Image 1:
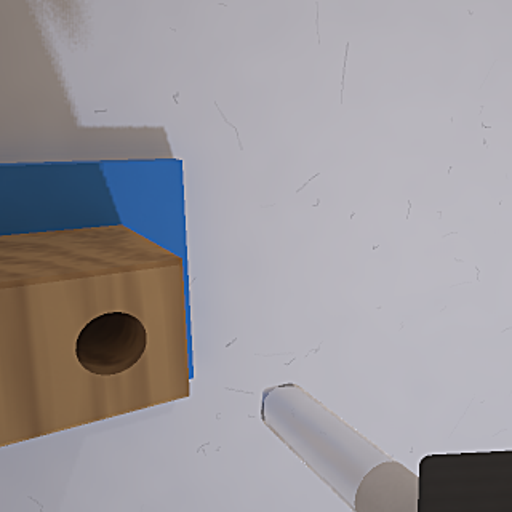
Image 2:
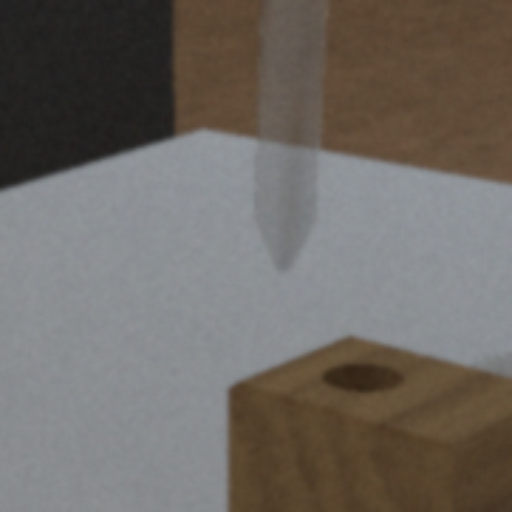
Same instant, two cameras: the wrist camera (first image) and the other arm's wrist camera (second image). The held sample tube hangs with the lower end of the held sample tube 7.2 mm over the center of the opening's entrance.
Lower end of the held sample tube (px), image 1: [268, 392]
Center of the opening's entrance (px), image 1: [112, 343]
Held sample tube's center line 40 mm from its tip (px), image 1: [372, 483]
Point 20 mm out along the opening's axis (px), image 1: [148, 383]
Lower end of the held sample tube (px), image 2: [282, 268]
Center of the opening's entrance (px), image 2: [363, 377]
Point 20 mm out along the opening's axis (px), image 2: [366, 236]
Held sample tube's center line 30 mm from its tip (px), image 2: [291, 71]
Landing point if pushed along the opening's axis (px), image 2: [282, 315]
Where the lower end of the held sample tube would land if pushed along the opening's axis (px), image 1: [252, 380]

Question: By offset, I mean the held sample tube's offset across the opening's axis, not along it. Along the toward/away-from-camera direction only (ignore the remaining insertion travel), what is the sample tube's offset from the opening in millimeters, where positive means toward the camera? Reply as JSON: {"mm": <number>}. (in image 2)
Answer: {"mm": -26.2}

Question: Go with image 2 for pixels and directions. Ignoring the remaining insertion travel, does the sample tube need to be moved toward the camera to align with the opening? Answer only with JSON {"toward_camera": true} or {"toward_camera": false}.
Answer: {"toward_camera": true}

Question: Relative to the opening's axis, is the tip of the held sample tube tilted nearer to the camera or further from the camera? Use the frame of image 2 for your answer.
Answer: Further

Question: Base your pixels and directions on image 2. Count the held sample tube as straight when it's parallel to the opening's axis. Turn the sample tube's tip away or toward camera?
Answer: toward

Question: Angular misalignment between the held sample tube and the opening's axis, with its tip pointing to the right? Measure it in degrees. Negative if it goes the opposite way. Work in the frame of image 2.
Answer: -1.8

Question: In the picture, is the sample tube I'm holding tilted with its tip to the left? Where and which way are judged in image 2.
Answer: Yes

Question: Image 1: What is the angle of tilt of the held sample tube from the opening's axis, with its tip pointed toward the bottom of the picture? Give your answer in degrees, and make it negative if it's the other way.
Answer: 2.9

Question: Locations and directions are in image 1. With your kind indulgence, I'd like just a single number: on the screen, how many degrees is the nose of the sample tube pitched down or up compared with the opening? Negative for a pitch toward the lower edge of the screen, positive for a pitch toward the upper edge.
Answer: -2.9°

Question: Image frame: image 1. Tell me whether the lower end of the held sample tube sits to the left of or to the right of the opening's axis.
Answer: Right

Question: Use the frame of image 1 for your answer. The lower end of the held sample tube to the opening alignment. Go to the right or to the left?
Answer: Left
